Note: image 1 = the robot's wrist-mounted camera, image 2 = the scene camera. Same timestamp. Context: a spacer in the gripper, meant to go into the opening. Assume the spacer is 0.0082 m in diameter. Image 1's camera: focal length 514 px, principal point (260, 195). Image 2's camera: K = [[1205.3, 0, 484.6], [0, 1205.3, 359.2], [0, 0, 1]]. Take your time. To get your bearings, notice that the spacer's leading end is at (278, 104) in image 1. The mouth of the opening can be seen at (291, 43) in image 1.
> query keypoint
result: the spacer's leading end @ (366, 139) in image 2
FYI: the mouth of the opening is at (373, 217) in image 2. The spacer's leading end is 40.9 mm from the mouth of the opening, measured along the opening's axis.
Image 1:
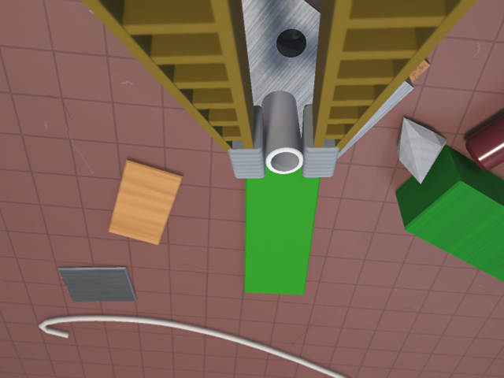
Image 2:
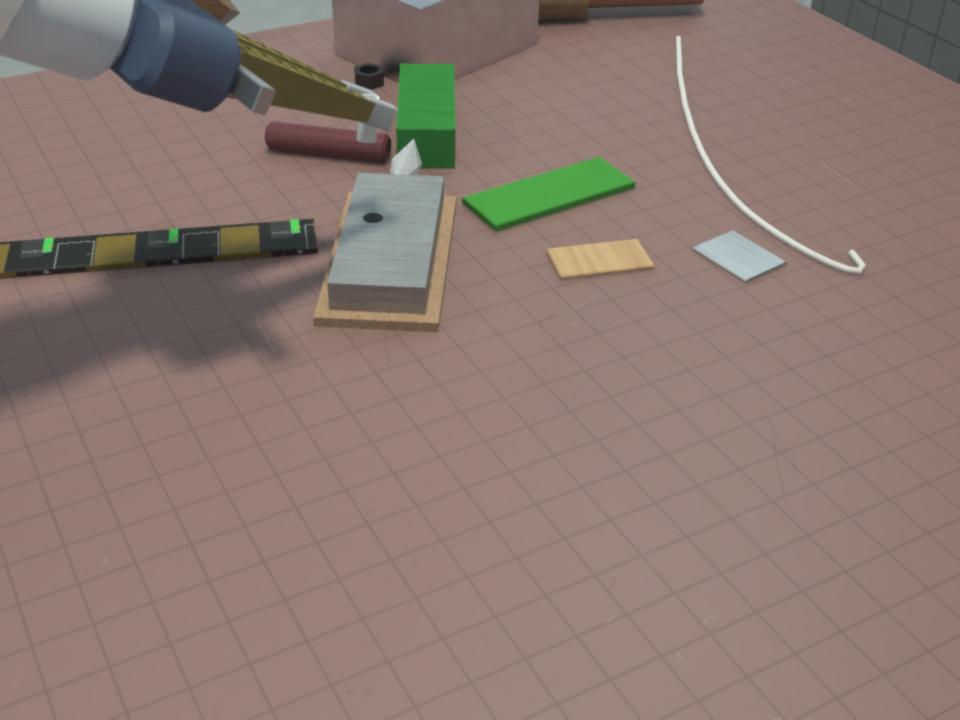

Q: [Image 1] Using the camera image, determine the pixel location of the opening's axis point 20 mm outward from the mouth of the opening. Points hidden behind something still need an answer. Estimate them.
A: (292, 75)
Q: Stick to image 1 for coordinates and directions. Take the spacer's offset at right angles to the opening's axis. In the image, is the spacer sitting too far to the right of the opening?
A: No
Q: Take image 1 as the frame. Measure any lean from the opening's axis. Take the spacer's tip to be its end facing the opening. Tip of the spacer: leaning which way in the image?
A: Left
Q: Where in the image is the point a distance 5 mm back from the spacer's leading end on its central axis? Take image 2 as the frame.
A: (367, 128)
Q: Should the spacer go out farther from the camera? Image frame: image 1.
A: Yes
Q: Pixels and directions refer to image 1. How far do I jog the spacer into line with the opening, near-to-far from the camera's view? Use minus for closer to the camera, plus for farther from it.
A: +4 mm
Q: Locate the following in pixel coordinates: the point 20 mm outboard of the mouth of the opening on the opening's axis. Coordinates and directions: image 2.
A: (371, 177)
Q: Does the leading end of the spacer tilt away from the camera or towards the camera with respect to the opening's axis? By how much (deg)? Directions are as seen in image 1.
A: 10° towards
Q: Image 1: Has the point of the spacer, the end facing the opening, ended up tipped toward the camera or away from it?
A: Toward the camera
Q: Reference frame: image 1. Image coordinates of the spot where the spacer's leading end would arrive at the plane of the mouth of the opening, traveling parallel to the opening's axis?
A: (278, 31)
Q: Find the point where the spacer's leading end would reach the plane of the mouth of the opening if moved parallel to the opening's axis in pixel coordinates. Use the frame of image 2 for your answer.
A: (370, 224)
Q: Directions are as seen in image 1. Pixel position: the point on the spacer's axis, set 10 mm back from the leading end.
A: (282, 134)
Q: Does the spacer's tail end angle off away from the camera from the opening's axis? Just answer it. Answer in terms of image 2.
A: yes
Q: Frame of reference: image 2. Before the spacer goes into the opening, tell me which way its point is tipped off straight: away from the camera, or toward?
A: Toward
